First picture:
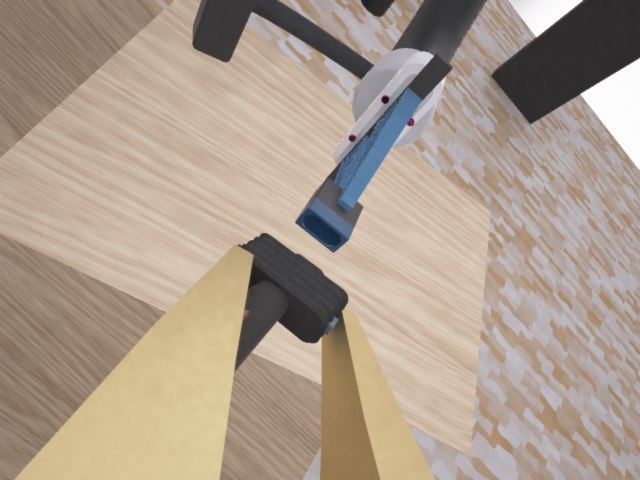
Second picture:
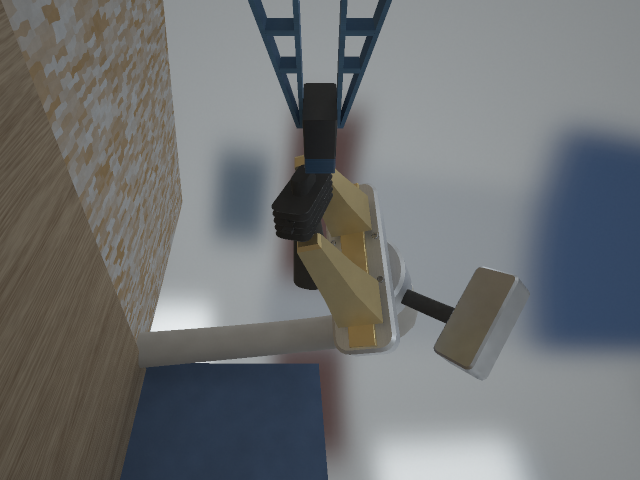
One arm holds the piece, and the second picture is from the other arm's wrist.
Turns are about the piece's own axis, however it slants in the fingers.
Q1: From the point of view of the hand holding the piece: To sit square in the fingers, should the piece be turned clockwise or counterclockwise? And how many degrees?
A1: clockwise, 19 deg
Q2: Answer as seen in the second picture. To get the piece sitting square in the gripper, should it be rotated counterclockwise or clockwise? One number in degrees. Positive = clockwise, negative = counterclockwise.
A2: -19
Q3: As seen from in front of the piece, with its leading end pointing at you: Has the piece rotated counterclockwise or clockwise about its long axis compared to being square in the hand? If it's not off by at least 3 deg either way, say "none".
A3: clockwise
